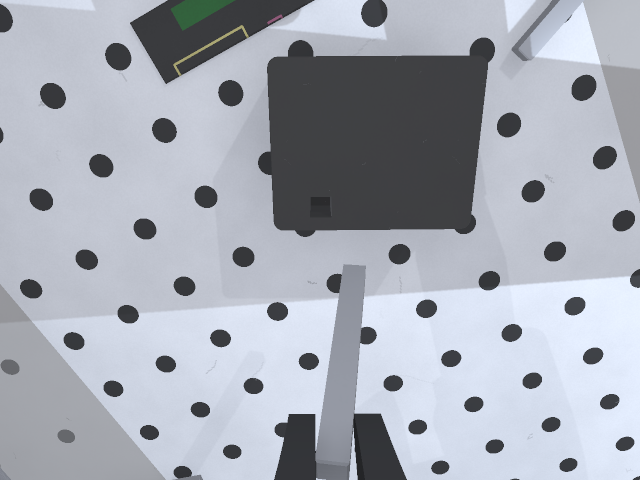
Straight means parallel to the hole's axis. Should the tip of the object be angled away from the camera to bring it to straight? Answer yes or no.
yes

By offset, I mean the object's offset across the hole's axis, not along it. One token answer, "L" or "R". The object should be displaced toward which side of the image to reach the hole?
L

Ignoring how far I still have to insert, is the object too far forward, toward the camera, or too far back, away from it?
It's too far back.

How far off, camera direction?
19 mm too far from the camera.

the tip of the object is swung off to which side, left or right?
right

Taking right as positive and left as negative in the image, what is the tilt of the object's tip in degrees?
10°
